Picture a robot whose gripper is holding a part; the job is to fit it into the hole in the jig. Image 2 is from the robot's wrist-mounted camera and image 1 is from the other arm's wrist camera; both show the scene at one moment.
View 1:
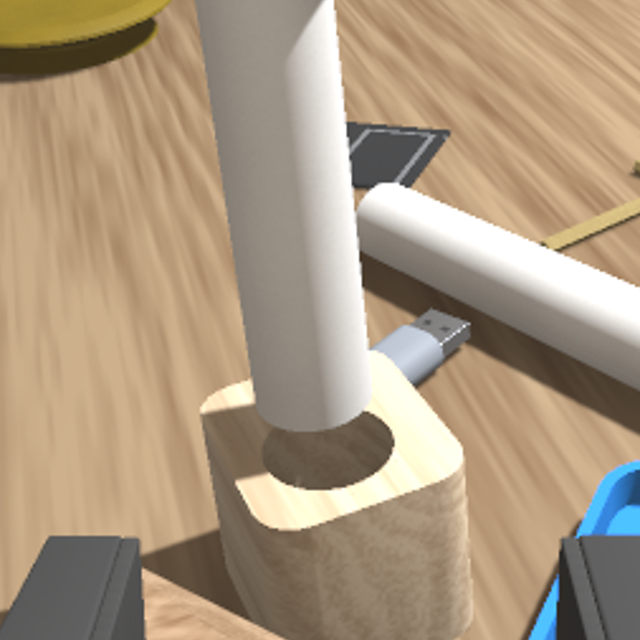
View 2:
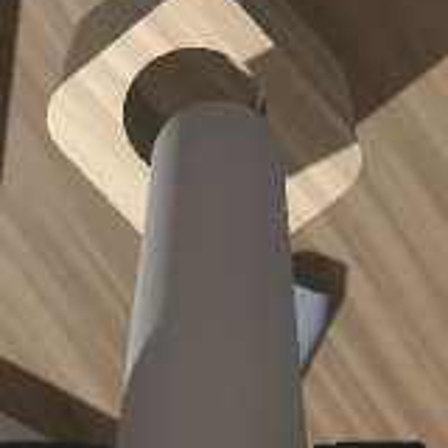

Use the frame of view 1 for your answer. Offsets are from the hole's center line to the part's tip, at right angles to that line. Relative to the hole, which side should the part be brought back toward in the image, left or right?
Right
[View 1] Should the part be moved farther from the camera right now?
No
